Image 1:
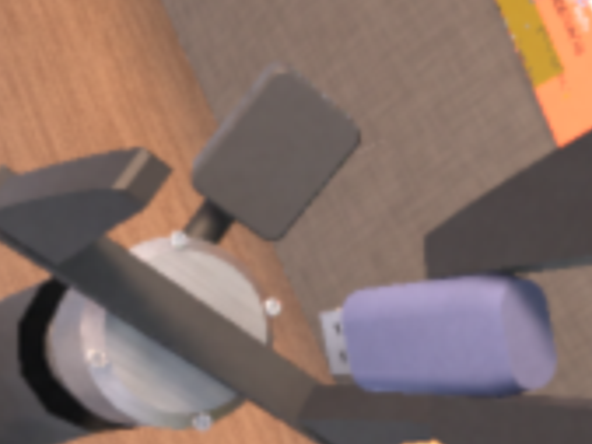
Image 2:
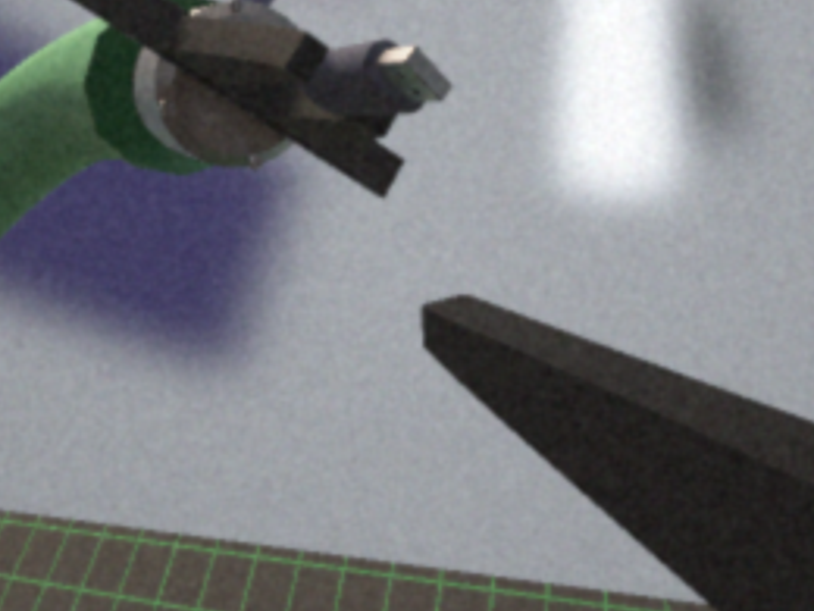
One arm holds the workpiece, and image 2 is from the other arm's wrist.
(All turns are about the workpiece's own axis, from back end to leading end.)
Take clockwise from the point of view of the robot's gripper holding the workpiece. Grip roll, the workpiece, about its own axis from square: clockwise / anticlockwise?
anticlockwise
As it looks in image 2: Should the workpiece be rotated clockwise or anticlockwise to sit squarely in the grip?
anticlockwise
